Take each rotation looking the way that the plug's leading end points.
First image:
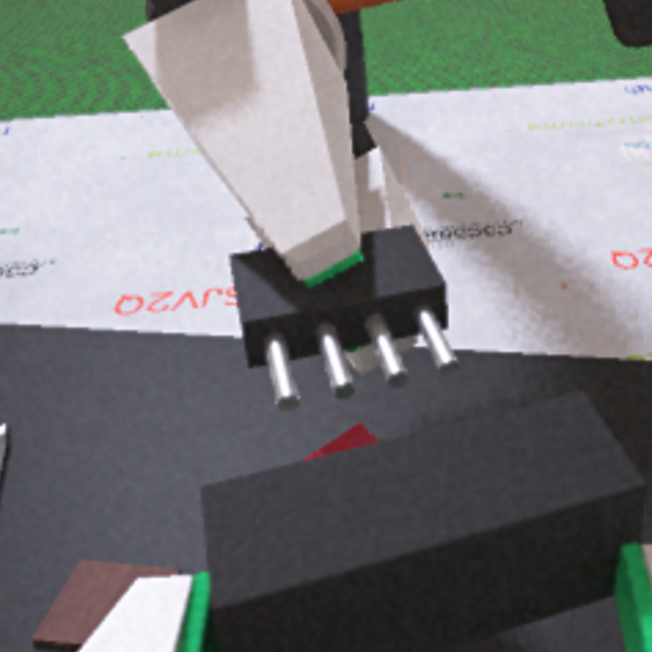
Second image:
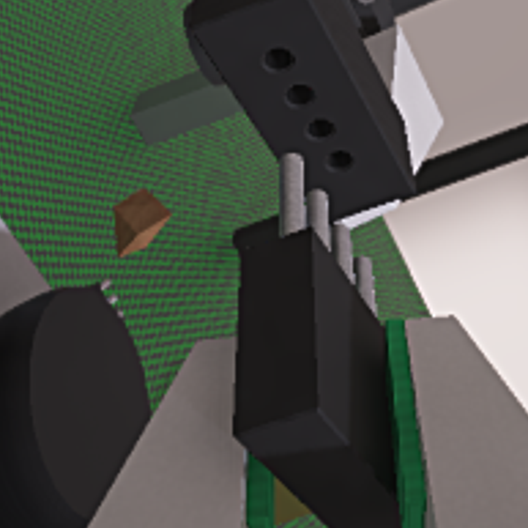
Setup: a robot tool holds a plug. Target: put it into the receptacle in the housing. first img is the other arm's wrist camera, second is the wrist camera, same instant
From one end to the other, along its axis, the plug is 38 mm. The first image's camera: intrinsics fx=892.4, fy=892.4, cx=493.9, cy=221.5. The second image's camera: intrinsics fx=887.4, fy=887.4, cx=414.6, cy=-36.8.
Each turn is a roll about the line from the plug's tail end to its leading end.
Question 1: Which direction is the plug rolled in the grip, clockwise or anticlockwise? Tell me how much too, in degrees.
22 deg anticlockwise

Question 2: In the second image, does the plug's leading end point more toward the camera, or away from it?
away

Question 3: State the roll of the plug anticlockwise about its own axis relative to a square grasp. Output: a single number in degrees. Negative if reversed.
+22
